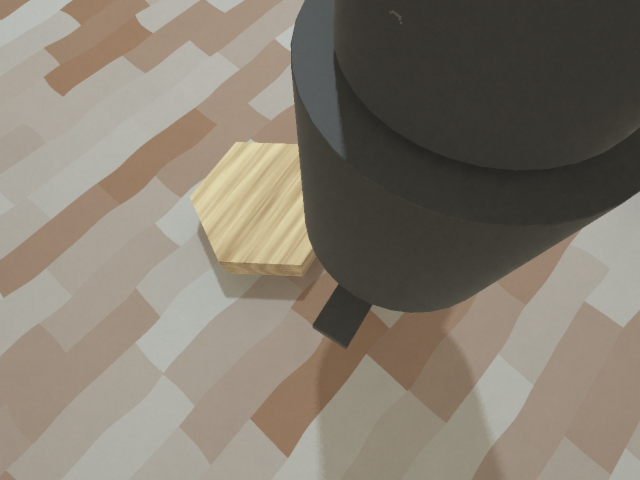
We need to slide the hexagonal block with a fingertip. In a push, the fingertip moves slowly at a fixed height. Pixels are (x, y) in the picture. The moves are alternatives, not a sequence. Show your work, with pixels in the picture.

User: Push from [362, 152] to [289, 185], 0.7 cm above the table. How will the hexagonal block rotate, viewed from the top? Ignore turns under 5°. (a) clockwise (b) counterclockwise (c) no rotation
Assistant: Center of mass: [268, 208]
Looking along the push, its line passes 0.7 cm right of the center of mass.
Pushing on the right turns it counterclockwise.
Answer: b

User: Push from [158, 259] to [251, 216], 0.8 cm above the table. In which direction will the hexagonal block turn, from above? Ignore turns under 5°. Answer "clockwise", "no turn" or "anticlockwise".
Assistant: Center of mass: [268, 208]
The line of the push goes through the center of mass.
That leaves almost no lever to turn it.
Answer: no turn
